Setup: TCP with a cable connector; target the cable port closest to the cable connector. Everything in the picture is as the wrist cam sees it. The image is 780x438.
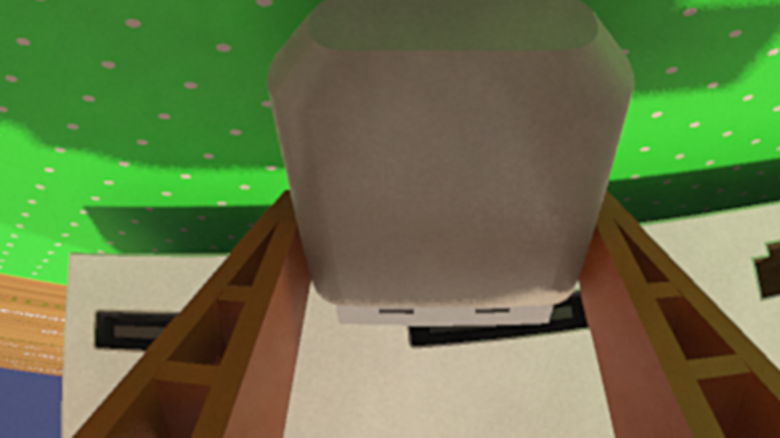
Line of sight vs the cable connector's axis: 28°
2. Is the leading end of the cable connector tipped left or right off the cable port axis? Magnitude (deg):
2° right
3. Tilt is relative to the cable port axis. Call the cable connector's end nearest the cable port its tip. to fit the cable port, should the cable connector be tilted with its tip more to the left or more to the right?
left
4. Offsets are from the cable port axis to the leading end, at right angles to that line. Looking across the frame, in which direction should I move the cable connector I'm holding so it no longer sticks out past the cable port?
To the right.
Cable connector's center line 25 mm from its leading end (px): (447, 202)
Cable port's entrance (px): (502, 319)
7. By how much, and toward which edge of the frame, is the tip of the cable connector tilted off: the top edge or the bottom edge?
19° toward the bottom edge
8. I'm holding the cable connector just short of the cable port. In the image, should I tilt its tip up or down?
Up
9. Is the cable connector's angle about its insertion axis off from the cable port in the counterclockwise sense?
No.
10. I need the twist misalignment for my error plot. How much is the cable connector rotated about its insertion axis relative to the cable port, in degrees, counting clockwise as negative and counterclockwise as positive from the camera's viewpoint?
-5°
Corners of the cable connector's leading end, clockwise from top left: (341, 289), (544, 288), (548, 323), (338, 324)
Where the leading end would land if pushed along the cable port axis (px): (438, 322)
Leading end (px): (443, 308)
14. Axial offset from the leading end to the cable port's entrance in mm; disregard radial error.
Hard to tell from nearly end-on: roughly 10 to 23 mm. A look from the side would settle it.
